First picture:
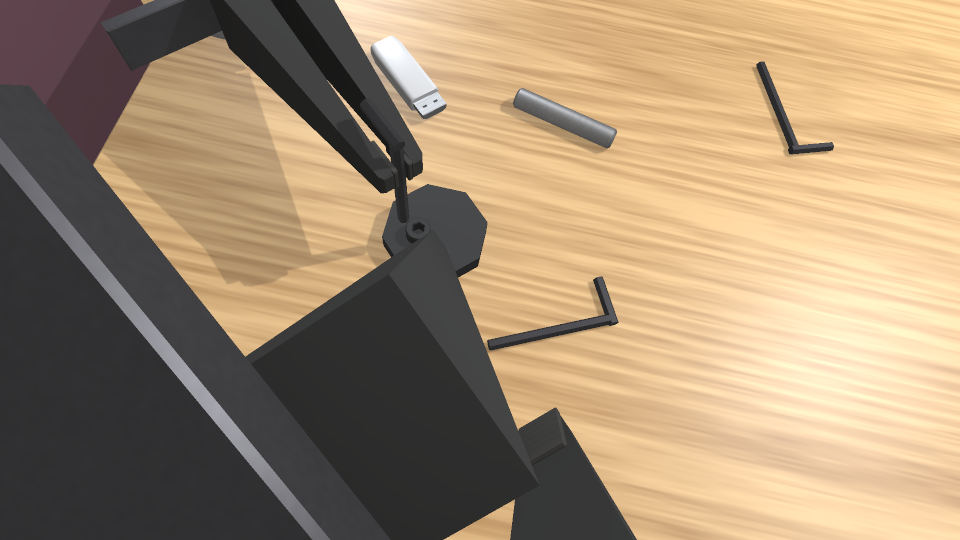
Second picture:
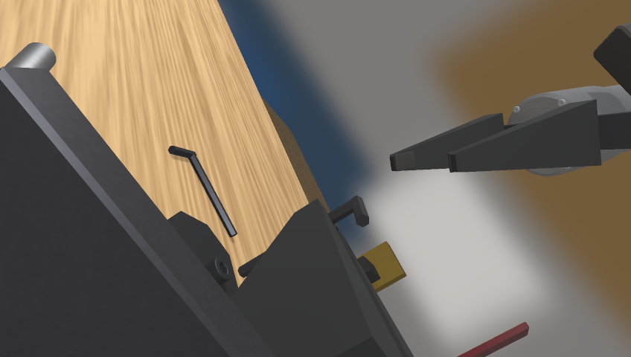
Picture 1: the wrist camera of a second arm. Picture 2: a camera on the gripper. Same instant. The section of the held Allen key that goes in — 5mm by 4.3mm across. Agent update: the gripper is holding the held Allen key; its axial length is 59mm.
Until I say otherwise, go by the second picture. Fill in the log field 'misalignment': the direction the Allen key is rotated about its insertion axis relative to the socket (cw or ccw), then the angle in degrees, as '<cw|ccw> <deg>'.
cw 19

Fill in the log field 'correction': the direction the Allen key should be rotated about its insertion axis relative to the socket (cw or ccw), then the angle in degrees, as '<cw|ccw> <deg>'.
ccw 19

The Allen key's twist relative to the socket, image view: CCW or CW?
CW

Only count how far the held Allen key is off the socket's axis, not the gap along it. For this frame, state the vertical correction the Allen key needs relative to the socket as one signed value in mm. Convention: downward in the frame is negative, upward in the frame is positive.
+5 mm

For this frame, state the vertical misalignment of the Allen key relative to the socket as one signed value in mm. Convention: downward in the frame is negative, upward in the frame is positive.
-5 mm

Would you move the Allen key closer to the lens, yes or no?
No

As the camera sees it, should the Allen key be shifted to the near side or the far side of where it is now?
the far side
